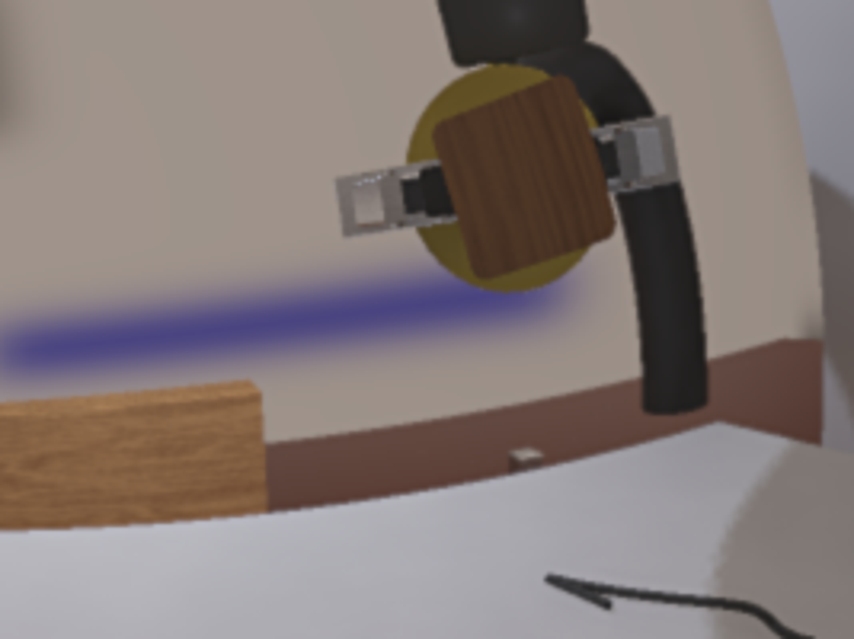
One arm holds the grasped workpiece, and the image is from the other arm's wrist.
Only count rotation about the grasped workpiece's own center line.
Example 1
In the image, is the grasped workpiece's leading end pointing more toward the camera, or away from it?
toward
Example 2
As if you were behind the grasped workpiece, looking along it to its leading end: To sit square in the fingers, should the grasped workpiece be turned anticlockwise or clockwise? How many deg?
anticlockwise, 9°
